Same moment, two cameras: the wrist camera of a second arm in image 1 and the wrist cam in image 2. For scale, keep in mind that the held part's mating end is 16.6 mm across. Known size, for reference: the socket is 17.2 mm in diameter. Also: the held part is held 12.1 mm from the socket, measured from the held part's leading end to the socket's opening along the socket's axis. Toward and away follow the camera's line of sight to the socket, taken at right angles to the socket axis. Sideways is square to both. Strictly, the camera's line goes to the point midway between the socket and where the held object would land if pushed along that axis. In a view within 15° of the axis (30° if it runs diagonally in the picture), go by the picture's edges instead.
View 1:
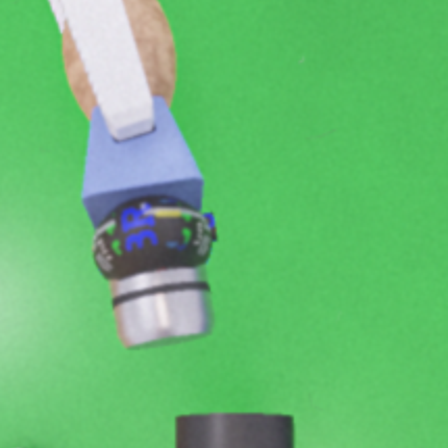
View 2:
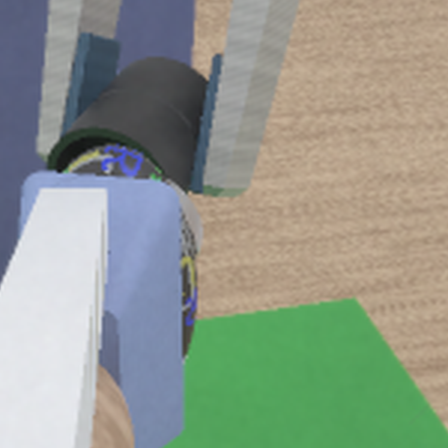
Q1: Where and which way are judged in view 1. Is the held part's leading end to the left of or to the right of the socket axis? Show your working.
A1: Leading end at (169, 341), socket at (234, 417)
Gap along the axis ≈ 12.1 mm
Pushed straight in, it lands at (168, 415)
Its miss has a component of 66.1 px left
Scale that way ≈ 6.04 px/mm
Offset = 66.1 / 6.04 = 10.9 mm
Final answer: left
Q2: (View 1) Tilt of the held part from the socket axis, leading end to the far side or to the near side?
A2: far side
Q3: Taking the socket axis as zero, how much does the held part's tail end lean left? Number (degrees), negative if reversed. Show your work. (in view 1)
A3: Leading end at (169, 341)
30 mm back along its center line: (139, 169)
If it were straight, that would be at (170, 170)
The difference has a component of 30.6 px left
At about 5.8 px/mm, that's 30.6 / 5.8 = 5.3 mm
Its tail end leans asin(5.3 / 30) = 10° that way, so its leading end points right
Final answer: 10
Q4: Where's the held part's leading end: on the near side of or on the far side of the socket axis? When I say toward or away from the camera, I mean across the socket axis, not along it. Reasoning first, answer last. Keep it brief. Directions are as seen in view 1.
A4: View 1: leading end at (169, 341), socket at (234, 417)
View 2: leading end at (144, 220), socket at (108, 188)
Let g be the gap along the axis, d the offset away from view 1's camera, and s the offset to the right in view 1
s ≈ -10.9 mm
In view 1 it looks 12.4 mm out along the axis: 1.0 g - 0.07 d = 12.4
In view 2 it looks 0.3 mm out along the axis: 0.65 g + 0.63 d + 0.43 s = 0.3
Solving: g = 12.1 mm, d = -4.5 mm
Final answer: near side
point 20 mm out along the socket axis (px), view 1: (233, 300)
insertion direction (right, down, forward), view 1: [0.00, 0.98, -0.22]
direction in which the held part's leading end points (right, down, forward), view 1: [0.18, 0.97, -0.15]
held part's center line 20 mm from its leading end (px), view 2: (108, 302)
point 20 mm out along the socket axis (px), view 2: (46, 265)
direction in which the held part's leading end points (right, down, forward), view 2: [0.16, -0.38, 0.91]
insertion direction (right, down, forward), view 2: [0.33, -0.42, 0.85]
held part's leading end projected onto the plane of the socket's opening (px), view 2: (177, 174)
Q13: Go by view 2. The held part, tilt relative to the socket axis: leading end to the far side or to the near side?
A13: far side
